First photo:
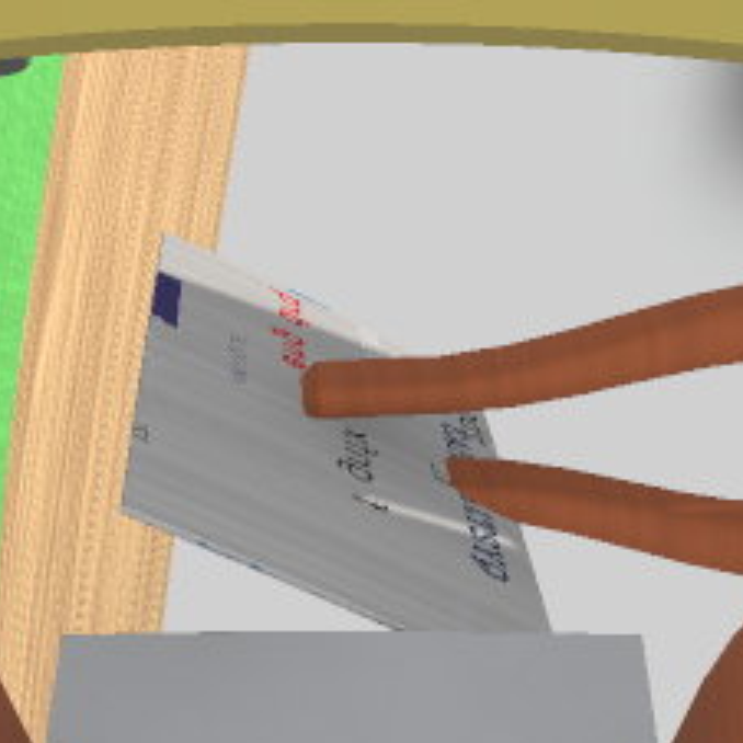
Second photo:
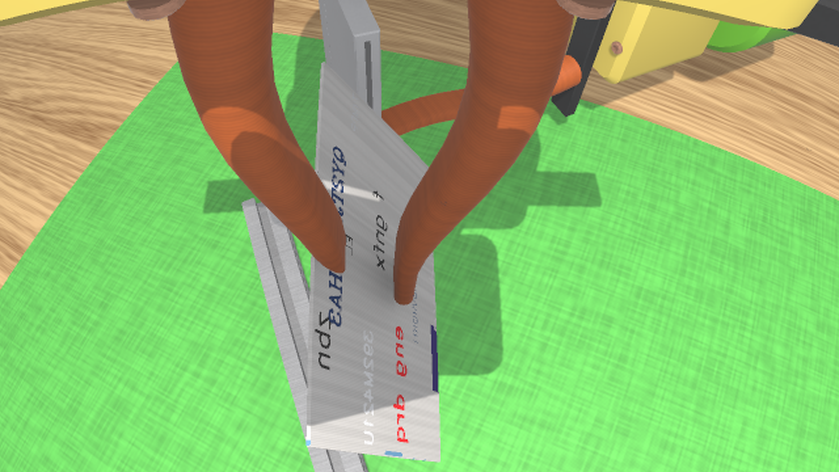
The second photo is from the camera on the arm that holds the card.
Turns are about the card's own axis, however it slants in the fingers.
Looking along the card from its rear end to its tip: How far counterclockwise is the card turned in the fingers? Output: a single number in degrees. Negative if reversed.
+31.3
